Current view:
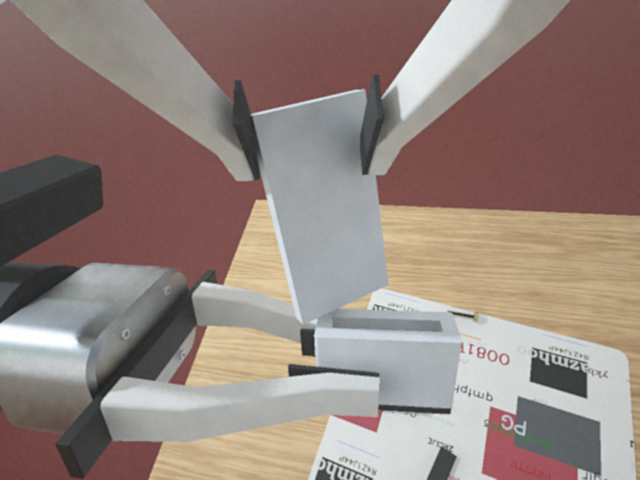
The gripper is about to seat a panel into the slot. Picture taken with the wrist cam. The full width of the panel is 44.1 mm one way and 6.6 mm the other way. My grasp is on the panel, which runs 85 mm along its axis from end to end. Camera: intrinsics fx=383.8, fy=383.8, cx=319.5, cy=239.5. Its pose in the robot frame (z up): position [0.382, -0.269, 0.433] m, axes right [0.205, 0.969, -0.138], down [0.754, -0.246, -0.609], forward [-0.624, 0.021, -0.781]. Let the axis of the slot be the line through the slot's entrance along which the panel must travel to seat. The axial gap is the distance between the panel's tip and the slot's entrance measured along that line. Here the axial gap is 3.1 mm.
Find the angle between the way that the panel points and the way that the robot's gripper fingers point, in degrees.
51
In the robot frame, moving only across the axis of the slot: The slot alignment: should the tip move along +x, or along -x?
+x
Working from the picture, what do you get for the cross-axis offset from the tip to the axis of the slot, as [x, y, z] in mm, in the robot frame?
[14.7, 14.5, 4.1]
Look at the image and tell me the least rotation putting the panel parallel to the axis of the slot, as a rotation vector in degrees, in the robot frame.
[-7, 2, -4]
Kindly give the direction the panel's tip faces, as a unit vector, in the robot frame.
[0.46, -0.04, -0.89]
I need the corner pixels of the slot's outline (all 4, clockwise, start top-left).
(332, 316), (440, 320), (443, 332), (330, 328)
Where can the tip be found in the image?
(344, 301)
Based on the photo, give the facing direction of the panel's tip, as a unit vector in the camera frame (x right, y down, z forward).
[0.18, 0.90, 0.41]
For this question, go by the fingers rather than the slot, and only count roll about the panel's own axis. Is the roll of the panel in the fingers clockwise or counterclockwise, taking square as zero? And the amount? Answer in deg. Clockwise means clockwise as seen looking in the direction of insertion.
26° counterclockwise
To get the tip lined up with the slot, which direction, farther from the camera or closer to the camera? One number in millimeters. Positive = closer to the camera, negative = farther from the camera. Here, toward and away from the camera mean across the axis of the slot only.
11
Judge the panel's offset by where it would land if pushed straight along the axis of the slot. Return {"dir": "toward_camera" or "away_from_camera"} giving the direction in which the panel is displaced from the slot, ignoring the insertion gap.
{"dir": "away_from_camera"}
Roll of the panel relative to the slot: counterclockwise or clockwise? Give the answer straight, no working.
counterclockwise
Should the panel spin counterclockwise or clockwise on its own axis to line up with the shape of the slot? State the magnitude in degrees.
34° clockwise
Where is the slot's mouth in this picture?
(385, 324)
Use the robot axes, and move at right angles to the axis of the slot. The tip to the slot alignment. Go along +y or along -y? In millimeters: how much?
14 mm +y
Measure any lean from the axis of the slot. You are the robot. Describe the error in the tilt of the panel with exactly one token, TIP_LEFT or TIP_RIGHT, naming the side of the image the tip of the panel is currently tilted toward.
TIP_RIGHT
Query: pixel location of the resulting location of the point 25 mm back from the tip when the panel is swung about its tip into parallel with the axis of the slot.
(343, 250)
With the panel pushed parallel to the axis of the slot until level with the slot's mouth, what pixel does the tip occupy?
(344, 307)
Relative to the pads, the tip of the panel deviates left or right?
right
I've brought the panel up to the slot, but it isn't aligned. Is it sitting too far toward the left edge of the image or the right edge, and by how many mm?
The left edge, 18 mm
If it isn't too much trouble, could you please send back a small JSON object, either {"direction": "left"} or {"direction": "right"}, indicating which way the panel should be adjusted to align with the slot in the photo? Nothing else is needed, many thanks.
{"direction": "right"}
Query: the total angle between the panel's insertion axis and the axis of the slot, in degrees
8
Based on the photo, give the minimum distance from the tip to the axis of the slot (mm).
21
